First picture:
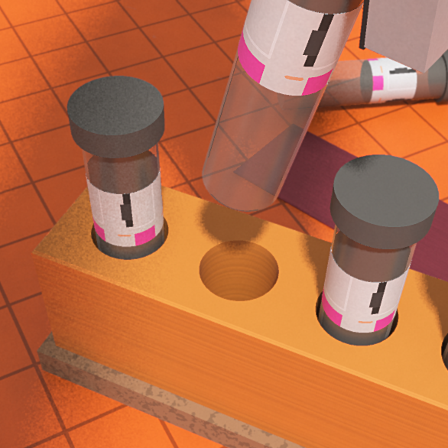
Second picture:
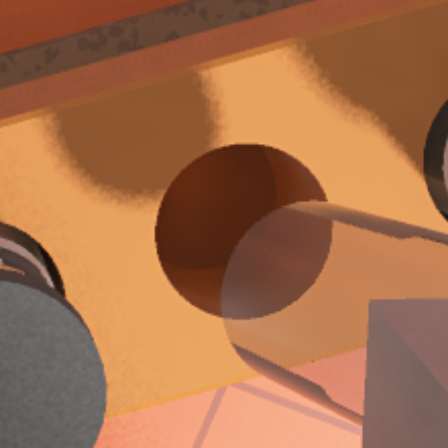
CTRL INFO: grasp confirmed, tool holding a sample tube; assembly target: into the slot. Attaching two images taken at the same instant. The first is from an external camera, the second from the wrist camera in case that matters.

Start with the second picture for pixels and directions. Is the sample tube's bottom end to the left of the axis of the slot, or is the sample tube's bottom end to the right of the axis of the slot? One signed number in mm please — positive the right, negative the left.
+0.1

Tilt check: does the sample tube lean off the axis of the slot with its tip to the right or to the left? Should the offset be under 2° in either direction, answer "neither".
left

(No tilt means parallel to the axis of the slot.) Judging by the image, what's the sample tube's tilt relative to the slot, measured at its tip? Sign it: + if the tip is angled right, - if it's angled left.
-14.0°

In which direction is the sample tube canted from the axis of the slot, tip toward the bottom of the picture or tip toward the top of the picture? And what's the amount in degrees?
down, 0.6°

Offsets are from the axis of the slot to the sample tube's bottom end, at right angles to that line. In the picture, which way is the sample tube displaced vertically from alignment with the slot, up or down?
Down

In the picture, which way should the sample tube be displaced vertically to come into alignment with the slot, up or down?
Up
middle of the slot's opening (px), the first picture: (239, 269)
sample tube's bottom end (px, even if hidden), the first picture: (240, 181)
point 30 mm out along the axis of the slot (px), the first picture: (242, 198)
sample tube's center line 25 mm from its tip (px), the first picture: (264, 117)
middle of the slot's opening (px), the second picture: (243, 232)
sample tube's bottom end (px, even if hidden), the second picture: (303, 292)
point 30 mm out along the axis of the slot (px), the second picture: (289, 271)
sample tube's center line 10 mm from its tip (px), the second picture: (344, 308)
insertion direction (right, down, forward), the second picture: [-0.04, -0.20, 0.98]
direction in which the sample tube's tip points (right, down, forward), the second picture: [-0.28, -0.19, 0.94]
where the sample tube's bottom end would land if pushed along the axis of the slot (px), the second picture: (244, 240)
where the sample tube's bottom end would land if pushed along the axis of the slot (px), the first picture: (237, 272)
